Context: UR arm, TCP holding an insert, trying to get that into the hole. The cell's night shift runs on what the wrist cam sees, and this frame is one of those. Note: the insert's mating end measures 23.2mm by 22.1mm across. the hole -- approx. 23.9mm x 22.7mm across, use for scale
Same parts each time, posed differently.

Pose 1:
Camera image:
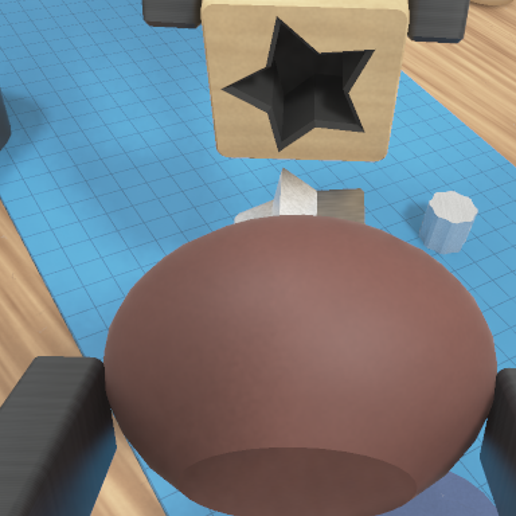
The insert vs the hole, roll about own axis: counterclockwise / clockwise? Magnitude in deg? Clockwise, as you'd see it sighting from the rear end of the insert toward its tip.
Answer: 0°

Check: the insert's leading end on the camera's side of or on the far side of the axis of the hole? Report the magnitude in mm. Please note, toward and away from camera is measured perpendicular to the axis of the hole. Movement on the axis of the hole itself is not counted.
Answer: Far side, 12.7 mm

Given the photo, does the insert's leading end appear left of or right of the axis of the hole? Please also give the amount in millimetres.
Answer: Right, 0.8 mm

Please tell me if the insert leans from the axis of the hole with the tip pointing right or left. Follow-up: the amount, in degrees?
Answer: 0°

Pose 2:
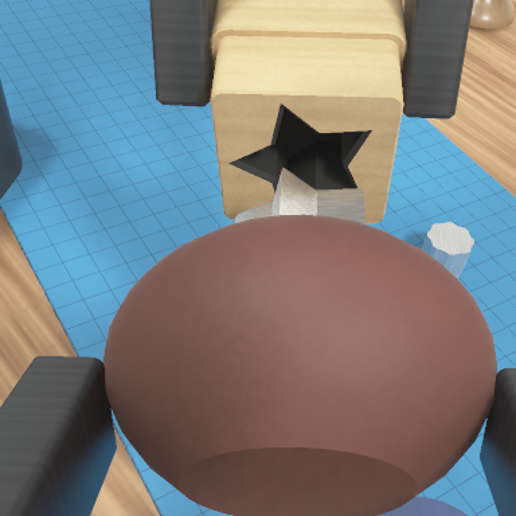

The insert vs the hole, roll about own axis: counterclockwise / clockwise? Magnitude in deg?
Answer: 0°

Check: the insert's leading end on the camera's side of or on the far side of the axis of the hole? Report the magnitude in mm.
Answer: 0.0 mm

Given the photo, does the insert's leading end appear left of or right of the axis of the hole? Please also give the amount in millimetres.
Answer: 0.0 mm

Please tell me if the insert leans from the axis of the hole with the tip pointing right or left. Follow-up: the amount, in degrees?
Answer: 0°

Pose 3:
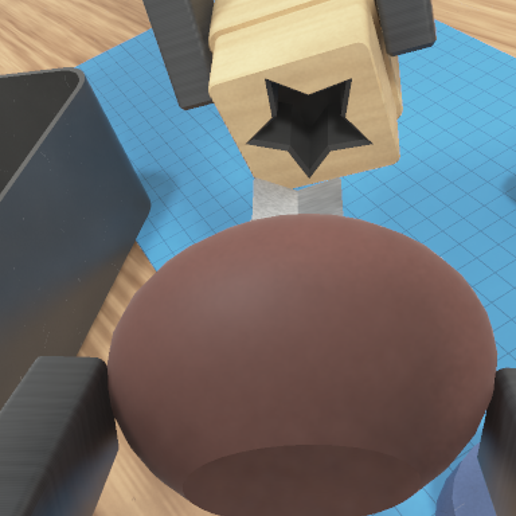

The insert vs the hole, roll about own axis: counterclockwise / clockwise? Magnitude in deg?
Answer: Clockwise, 1°

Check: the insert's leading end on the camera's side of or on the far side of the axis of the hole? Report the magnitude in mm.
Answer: Camera's side, 4.9 mm

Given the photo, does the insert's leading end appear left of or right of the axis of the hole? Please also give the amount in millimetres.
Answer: Left, 1.7 mm

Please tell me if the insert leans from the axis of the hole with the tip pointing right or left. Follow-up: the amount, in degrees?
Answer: Left, 2°

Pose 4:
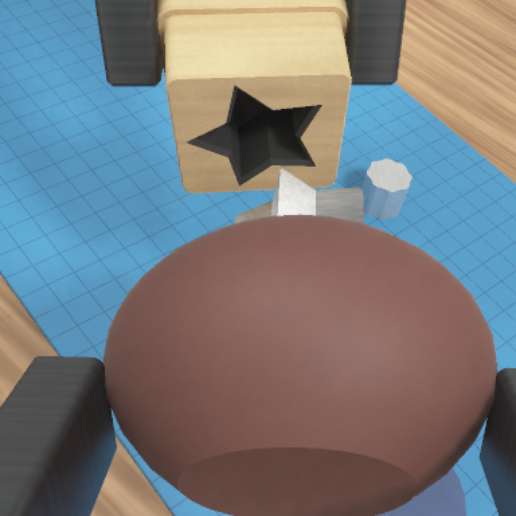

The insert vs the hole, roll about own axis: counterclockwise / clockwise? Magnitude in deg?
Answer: Counterclockwise, 3°

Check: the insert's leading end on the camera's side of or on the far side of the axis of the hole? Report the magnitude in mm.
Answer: Camera's side, 3.1 mm

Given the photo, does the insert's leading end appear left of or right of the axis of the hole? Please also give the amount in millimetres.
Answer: Right, 6.6 mm

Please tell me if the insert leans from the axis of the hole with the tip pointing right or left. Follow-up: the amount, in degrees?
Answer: Right, 7°

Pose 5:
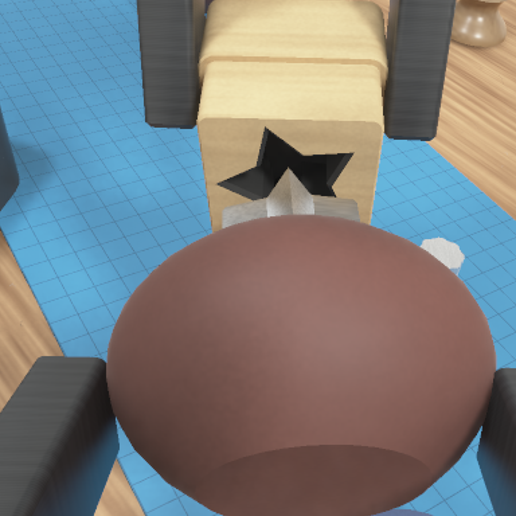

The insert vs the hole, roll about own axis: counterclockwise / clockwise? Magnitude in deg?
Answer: Clockwise, 17°

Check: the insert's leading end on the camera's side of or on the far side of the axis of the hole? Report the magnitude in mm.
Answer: Camera's side, 3.7 mm

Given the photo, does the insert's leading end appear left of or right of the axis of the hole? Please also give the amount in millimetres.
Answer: Right, 0.2 mm

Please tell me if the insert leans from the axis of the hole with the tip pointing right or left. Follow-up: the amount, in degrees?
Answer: Left, 6°

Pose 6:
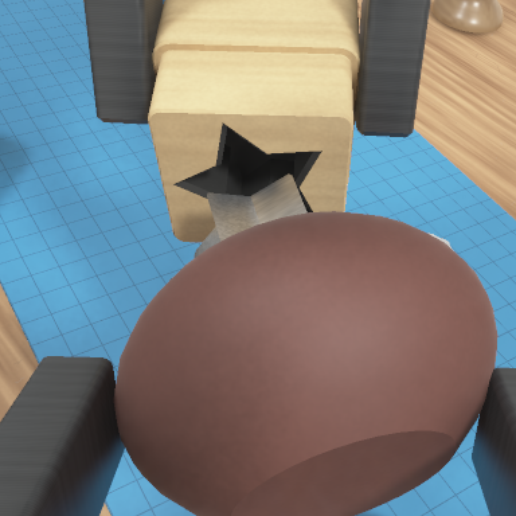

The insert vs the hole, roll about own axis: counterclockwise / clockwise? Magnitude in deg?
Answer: Counterclockwise, 21°

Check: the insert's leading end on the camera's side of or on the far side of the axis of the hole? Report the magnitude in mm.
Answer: Far side, 2.8 mm

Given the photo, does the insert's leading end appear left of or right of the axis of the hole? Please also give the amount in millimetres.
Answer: Right, 0.4 mm

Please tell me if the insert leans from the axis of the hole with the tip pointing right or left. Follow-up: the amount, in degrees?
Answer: Left, 18°

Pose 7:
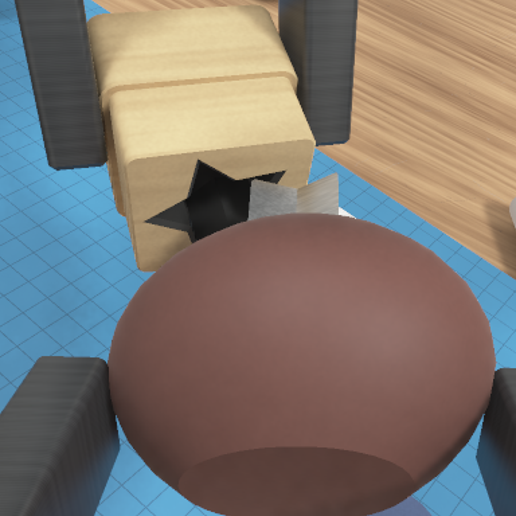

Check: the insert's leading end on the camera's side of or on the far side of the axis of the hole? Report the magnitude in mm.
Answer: Camera's side, 1.7 mm

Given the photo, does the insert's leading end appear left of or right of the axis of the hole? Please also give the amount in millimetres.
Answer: Right, 13.6 mm

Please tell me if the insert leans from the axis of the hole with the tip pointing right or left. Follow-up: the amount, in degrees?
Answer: Right, 17°

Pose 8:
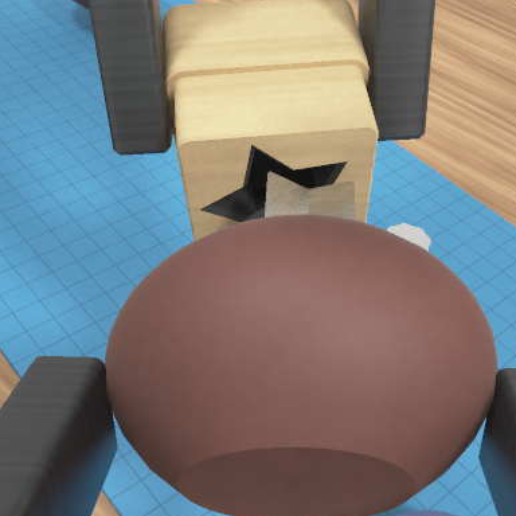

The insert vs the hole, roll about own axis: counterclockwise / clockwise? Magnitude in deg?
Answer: Counterclockwise, 11°

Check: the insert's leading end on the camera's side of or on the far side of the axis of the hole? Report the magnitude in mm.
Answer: Far side, 0.5 mm

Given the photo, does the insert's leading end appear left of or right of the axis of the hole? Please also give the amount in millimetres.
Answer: Right, 3.7 mm

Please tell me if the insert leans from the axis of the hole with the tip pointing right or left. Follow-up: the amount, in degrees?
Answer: Right, 9°
